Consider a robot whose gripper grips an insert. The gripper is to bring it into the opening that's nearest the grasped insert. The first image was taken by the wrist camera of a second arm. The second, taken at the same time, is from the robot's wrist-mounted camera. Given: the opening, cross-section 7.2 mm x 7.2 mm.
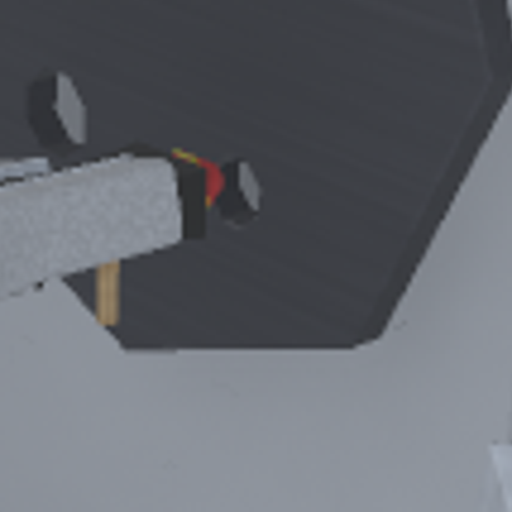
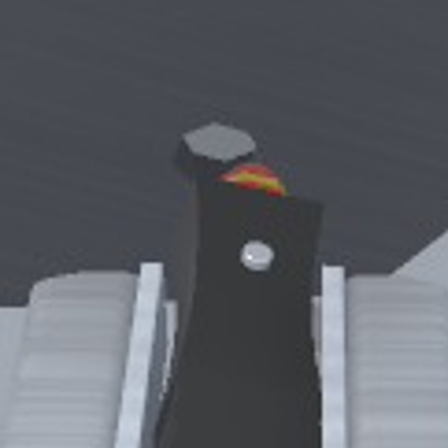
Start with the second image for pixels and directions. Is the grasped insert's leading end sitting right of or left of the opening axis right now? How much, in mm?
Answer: 2.9 mm right

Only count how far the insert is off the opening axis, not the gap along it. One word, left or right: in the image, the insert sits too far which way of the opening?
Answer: right

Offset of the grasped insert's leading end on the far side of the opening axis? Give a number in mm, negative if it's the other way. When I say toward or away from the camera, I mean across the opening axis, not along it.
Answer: -2.9

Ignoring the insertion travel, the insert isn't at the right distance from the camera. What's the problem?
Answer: It's too close to the camera.

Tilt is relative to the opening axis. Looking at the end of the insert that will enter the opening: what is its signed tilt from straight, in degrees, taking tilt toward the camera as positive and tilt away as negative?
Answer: -2°

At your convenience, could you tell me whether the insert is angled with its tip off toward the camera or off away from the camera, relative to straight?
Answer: Away
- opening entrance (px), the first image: [232, 191]
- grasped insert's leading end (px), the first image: [212, 178]
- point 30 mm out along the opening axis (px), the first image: [14, 259]
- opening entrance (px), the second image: [218, 160]
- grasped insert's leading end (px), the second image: [251, 177]
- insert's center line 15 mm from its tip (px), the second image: [243, 304]
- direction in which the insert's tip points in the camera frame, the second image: [0.01, -0.57, 0.82]
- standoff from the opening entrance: 5.3 mm
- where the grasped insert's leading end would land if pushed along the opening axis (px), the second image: [253, 137]
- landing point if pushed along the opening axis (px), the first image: [248, 166]

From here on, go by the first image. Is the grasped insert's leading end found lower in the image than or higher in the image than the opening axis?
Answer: higher

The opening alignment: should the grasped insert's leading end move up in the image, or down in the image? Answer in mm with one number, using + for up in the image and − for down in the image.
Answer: -2.0
